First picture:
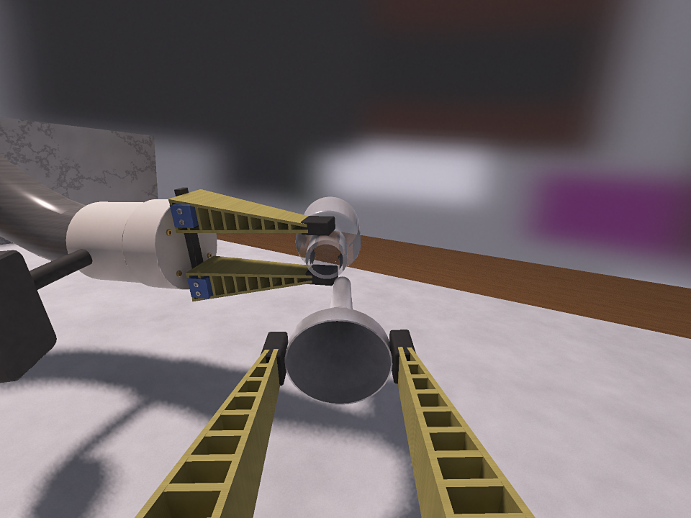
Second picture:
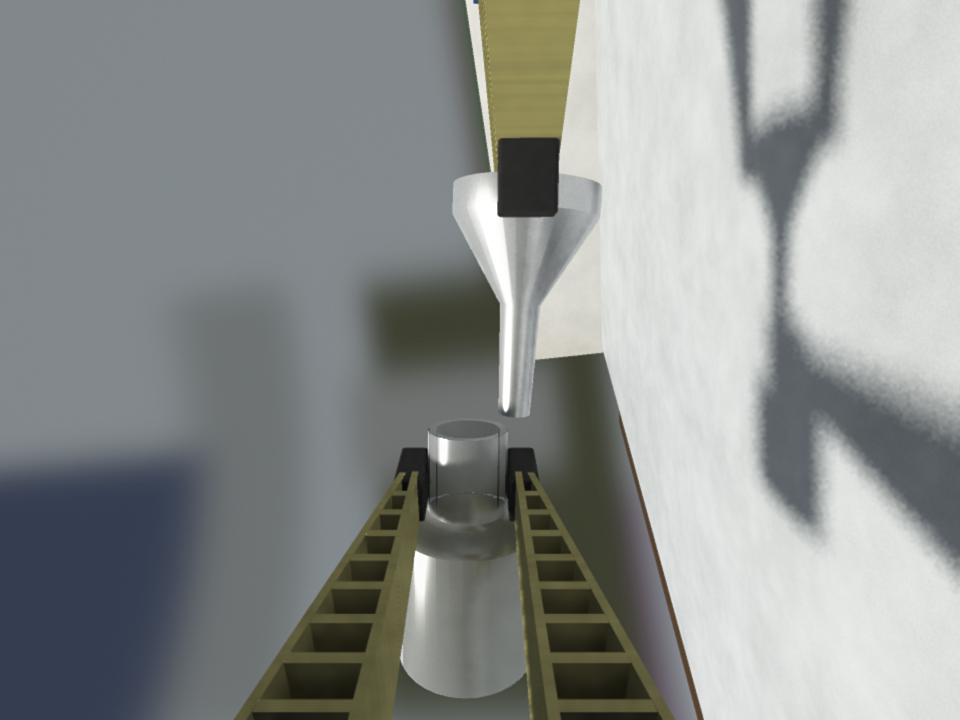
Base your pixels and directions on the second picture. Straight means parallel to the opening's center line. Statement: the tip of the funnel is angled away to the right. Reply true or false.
false
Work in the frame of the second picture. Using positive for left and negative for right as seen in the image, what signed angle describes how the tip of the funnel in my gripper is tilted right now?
2°
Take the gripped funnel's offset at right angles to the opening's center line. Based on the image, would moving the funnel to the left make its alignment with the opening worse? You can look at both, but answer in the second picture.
No
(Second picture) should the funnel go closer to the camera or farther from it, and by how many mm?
closer to the camera, 10.7 mm
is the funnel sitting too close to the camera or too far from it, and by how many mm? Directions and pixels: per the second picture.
too far from the camera, 10.7 mm
